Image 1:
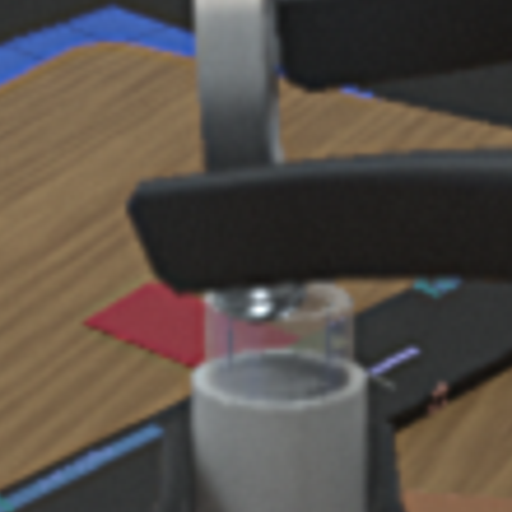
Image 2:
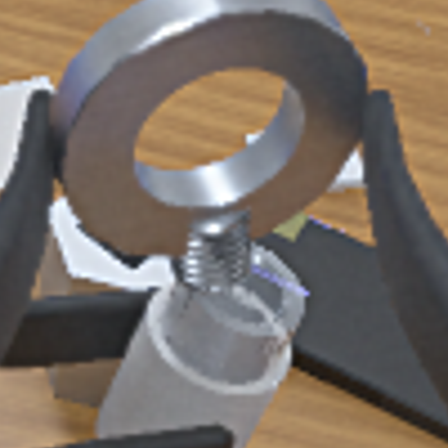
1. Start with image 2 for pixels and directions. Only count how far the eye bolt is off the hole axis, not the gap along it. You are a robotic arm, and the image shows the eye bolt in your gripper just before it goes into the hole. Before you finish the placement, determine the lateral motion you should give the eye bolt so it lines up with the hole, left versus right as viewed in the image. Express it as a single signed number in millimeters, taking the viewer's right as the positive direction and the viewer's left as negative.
+4.7 mm

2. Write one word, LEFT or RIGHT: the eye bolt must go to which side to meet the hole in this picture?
RIGHT

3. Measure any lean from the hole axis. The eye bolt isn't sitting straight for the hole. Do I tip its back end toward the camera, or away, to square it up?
Away

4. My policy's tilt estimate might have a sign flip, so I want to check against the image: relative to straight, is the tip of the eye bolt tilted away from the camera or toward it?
The tip is tilted away from the camera.

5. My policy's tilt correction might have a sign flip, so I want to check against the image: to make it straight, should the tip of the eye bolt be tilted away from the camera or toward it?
The tip should be tilted toward the camera.

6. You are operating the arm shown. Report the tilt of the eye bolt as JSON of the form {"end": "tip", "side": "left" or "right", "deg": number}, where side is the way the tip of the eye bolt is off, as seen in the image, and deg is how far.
{"end": "tip", "side": "right", "deg": 17}

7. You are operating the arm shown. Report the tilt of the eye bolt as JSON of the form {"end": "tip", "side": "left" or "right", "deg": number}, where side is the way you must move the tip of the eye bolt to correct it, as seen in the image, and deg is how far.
{"end": "tip", "side": "left", "deg": 17}
